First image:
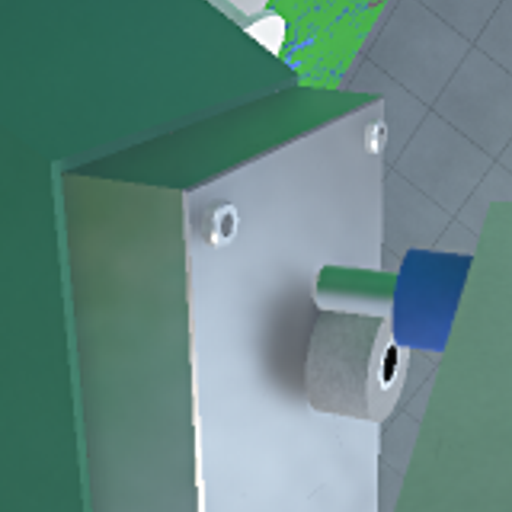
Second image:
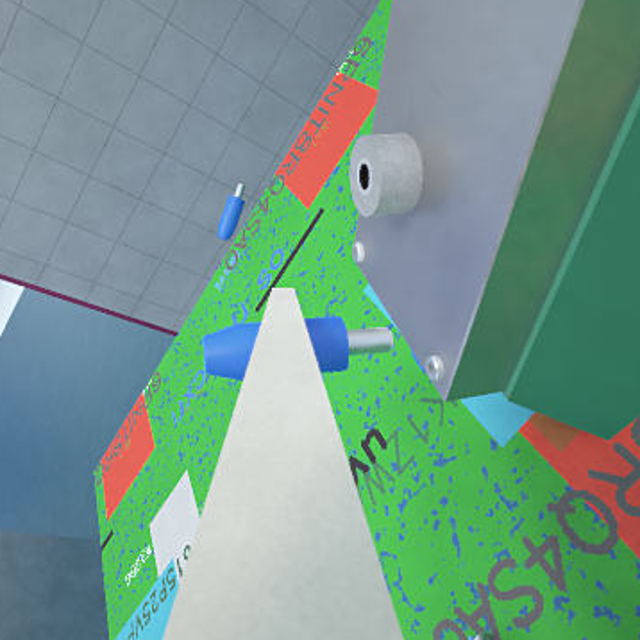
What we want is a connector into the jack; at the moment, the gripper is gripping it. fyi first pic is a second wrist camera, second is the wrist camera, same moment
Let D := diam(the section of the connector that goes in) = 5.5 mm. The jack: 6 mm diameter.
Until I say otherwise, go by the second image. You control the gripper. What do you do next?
Tilt the connector's back end 3° toward the bottom of the picture and 4° toward the viewer, pivoting on its leading end. Move the connector 36.3 mm toward the top of the picture and 9.0 mm away from the viewer. Then guide it straight in.

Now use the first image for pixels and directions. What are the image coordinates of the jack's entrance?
(389, 363)

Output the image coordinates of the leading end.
(317, 285)

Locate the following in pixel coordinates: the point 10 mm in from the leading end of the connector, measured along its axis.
(398, 296)

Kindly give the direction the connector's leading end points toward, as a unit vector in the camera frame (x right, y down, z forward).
[-0.98, -0.11, 0.16]

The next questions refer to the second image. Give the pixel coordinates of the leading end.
(389, 339)

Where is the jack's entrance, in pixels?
(364, 176)

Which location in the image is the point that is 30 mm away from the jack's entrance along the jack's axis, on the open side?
(234, 186)

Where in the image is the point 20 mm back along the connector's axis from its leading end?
(299, 347)

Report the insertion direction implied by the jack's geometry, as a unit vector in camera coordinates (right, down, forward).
[0.96, -0.12, 0.24]

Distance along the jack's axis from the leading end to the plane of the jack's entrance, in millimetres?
1.7 mm

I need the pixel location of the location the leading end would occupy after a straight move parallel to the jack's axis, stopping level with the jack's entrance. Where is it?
(397, 338)

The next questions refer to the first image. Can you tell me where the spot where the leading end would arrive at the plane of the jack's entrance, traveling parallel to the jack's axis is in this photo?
(304, 283)
